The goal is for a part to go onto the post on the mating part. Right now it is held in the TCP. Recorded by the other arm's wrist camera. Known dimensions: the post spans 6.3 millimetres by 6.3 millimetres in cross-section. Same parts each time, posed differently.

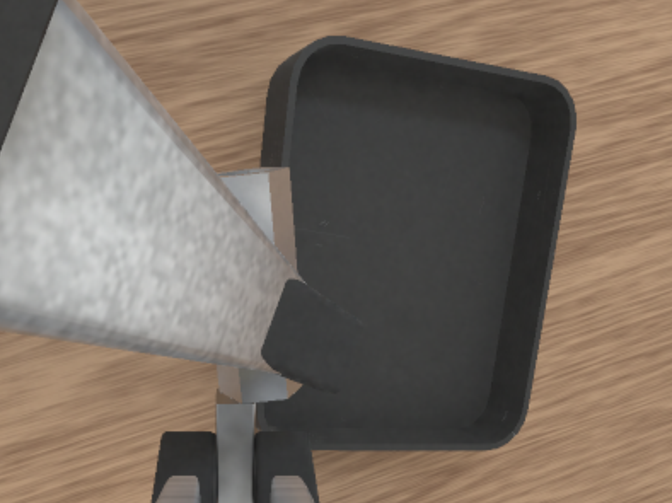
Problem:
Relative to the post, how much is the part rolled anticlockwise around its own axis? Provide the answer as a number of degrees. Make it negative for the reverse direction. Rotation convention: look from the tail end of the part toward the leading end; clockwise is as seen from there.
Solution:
31
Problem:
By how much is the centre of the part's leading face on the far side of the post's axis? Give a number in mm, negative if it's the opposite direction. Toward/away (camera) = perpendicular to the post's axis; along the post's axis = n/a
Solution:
-2.4
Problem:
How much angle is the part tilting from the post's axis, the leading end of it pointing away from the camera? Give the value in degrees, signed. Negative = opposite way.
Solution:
-2
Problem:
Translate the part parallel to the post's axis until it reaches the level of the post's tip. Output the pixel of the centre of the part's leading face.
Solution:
(262, 402)

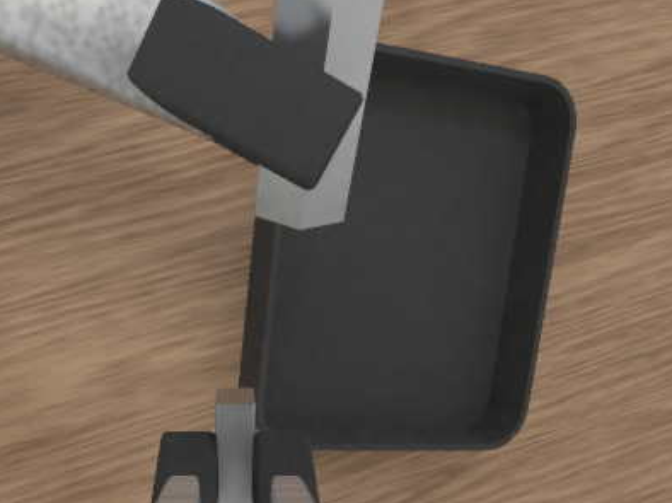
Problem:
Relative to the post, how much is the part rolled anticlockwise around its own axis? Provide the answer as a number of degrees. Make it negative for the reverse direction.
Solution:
0
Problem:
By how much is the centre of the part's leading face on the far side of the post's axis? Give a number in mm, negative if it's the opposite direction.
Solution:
-5.9
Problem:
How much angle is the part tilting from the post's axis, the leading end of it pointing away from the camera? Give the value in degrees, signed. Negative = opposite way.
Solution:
15
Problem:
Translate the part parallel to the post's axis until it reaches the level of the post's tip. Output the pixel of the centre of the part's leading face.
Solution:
(290, 412)

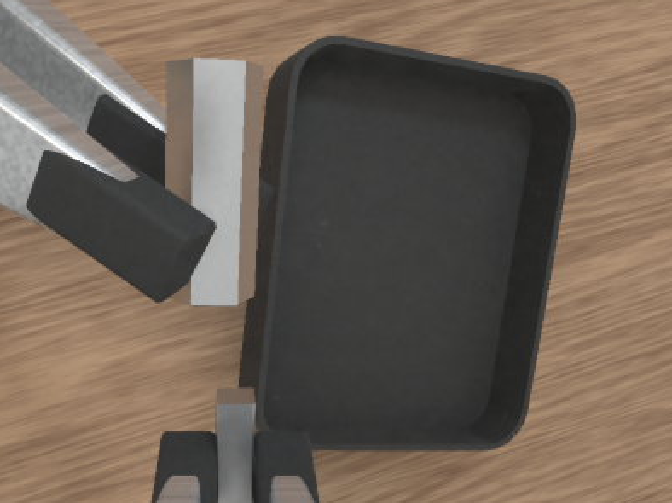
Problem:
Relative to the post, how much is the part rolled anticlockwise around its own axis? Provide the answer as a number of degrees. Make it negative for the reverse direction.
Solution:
-23
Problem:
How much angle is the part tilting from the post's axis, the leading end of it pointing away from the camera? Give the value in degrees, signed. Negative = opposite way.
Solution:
-4
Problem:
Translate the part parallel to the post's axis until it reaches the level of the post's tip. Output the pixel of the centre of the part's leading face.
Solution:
(211, 395)

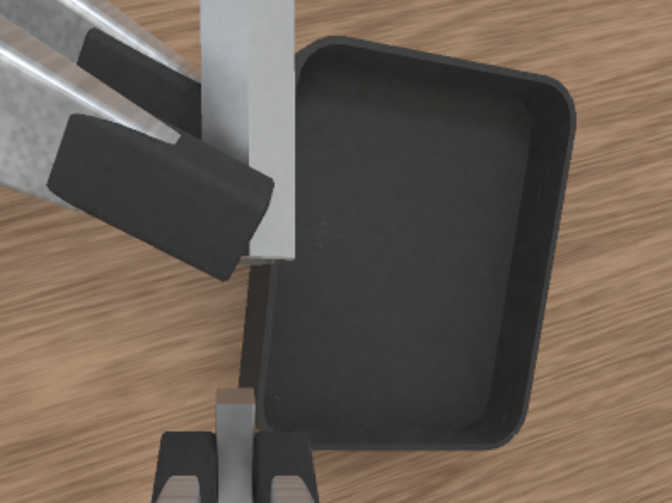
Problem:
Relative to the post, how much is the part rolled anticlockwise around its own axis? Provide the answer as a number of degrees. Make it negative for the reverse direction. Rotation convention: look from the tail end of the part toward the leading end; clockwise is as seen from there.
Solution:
0
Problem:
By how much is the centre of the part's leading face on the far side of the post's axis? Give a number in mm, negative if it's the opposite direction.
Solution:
-11.4
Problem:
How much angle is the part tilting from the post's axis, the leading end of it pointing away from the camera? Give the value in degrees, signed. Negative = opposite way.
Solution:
-18
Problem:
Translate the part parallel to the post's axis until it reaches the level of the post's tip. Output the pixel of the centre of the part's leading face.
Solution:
(247, 427)
